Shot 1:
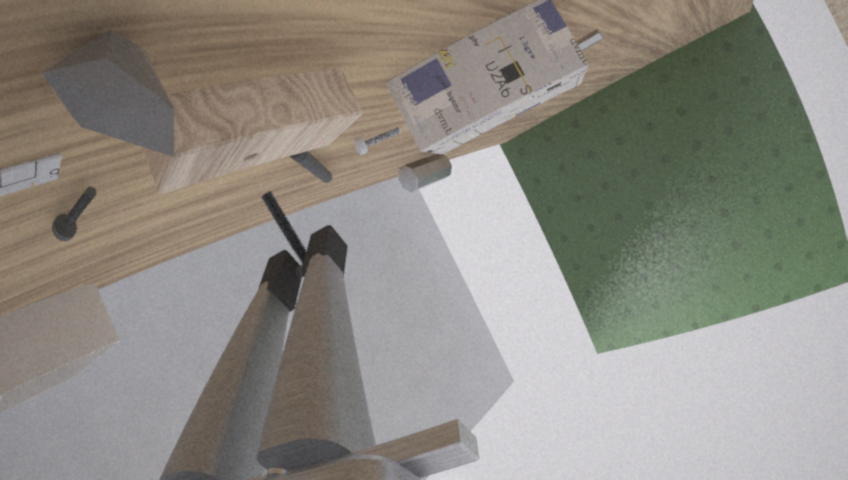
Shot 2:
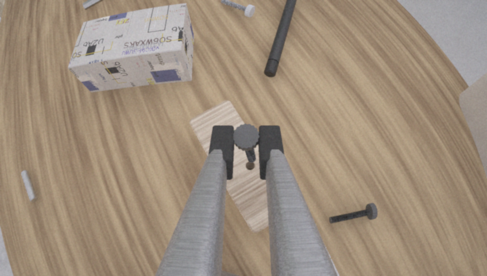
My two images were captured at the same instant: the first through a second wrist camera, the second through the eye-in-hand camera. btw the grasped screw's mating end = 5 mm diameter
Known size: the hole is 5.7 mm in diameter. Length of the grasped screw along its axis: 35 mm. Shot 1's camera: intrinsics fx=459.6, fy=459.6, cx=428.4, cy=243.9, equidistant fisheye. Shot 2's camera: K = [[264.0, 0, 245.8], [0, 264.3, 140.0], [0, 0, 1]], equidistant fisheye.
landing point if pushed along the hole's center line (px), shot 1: (250, 158)
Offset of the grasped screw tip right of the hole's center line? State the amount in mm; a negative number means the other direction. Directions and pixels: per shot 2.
0.6
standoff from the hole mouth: 15.9 mm
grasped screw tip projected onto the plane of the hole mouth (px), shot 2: (251, 165)
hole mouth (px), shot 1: (251, 157)
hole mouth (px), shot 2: (250, 165)
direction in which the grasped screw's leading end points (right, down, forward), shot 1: [-0.53, -0.84, -0.05]
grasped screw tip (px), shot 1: (266, 194)
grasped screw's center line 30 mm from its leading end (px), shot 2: (246, 139)
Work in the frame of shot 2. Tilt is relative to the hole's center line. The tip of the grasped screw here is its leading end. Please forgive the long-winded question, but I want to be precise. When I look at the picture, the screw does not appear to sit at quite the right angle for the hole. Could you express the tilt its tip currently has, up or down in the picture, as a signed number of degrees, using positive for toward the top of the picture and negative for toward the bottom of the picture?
-2°
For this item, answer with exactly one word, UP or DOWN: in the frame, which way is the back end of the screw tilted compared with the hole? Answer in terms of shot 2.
UP
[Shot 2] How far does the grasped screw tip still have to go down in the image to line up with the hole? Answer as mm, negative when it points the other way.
0.2
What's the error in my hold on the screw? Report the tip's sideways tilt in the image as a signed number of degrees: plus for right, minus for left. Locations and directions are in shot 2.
5°
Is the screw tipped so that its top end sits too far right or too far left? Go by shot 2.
left
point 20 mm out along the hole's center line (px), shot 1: (271, 202)
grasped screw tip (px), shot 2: (251, 158)
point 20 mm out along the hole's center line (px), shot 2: (250, 156)
